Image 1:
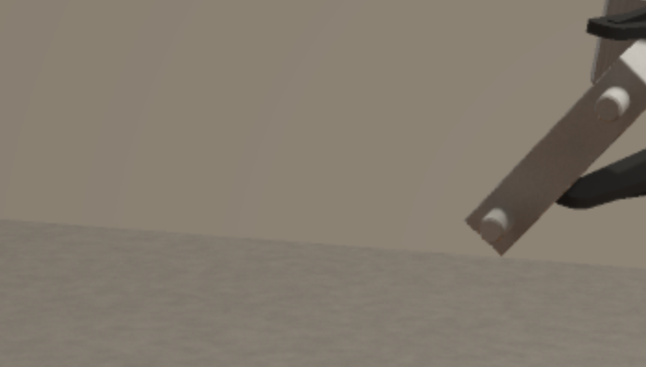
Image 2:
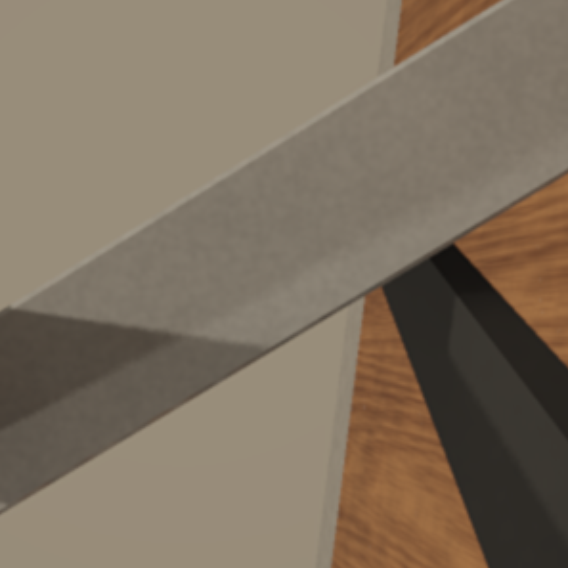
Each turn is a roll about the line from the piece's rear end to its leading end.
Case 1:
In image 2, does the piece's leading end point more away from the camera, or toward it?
Away
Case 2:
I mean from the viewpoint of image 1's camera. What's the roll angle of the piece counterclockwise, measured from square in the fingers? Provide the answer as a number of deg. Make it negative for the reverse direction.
-32
